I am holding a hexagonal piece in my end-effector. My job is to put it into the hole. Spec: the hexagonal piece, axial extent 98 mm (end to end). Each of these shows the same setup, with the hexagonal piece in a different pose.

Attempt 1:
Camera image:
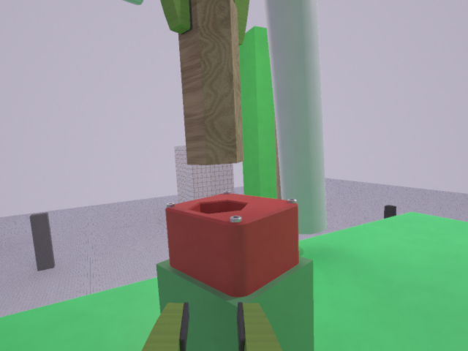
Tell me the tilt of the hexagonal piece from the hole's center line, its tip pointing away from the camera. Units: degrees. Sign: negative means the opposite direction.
0
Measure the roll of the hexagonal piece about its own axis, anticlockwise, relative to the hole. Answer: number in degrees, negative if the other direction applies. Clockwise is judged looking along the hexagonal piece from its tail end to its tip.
0
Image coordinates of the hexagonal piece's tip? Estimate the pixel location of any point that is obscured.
(216, 162)
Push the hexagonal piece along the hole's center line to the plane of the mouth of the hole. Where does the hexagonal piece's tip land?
(218, 206)

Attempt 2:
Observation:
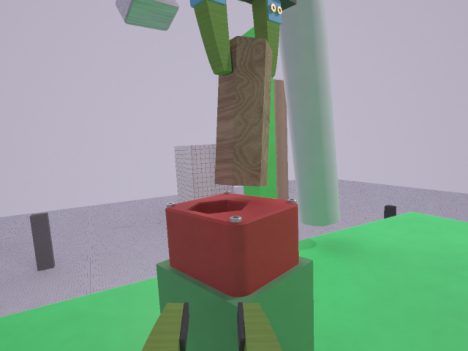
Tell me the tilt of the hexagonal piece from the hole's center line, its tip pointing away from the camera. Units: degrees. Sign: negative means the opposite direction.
-6
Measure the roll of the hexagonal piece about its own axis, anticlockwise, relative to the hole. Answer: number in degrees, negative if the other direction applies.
-6
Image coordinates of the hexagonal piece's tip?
(241, 184)
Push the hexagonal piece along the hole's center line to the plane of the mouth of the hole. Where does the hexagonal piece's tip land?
(241, 201)

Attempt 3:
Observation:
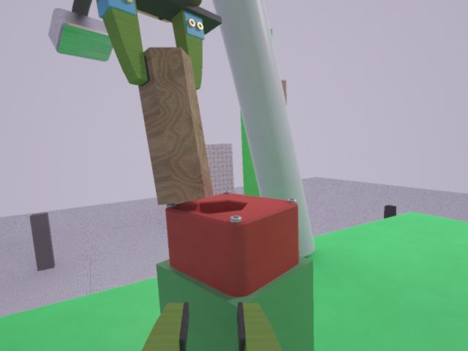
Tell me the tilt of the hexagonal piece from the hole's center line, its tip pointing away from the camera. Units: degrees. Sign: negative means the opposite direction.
-7
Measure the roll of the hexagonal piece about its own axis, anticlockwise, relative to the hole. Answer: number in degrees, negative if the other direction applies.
3
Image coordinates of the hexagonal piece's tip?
(186, 199)
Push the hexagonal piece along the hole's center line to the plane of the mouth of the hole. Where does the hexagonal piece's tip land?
(187, 206)

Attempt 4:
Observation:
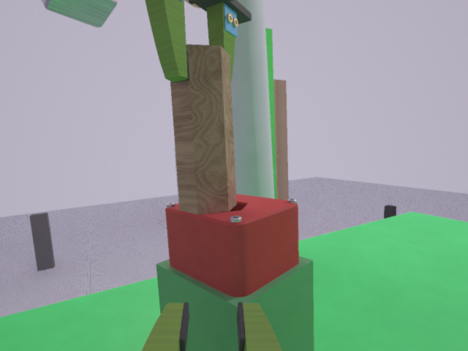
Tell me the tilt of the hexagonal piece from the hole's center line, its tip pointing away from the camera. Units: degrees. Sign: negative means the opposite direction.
0
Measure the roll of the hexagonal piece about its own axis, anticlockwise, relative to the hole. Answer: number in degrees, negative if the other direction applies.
-1
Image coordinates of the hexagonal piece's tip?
(208, 207)
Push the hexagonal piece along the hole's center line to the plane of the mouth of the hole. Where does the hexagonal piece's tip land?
(208, 207)

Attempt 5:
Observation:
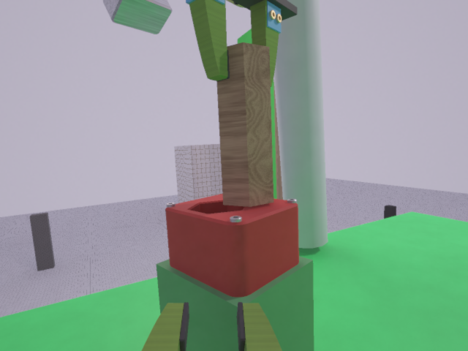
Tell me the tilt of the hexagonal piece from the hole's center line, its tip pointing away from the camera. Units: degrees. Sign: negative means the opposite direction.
0
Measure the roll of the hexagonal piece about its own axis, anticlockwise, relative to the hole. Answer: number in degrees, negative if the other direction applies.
16
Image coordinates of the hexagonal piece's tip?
(247, 200)
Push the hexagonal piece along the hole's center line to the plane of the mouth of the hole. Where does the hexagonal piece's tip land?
(247, 203)

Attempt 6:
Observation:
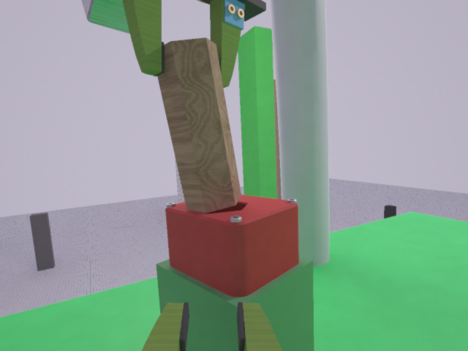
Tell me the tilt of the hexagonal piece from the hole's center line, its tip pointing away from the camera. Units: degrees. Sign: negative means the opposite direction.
6
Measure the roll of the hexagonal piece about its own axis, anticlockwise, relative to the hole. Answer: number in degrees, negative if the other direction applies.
1
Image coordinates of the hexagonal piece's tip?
(214, 202)
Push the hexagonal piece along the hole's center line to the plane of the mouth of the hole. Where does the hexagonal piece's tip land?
(215, 206)

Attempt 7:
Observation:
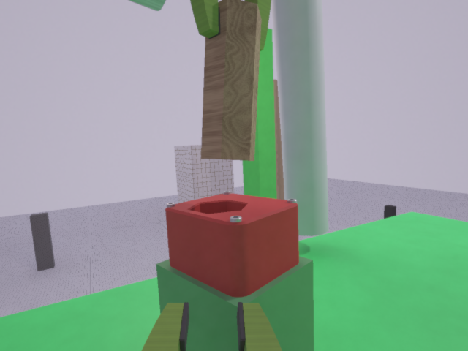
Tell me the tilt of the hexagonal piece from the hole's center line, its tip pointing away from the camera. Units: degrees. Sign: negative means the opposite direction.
-3
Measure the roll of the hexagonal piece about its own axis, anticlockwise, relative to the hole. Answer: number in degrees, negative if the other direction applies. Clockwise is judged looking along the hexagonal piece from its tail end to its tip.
1
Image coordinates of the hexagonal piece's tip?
(228, 159)
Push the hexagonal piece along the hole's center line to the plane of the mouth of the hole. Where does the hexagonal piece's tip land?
(230, 202)

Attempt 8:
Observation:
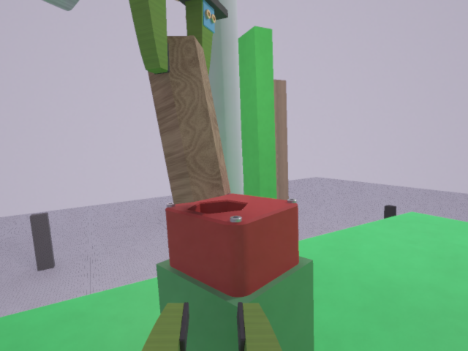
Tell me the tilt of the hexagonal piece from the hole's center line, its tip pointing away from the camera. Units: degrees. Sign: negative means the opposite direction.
-7
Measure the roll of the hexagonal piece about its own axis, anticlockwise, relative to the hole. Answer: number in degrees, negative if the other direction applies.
5
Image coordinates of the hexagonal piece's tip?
(203, 198)
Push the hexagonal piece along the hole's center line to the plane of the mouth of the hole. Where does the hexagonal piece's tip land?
(203, 209)
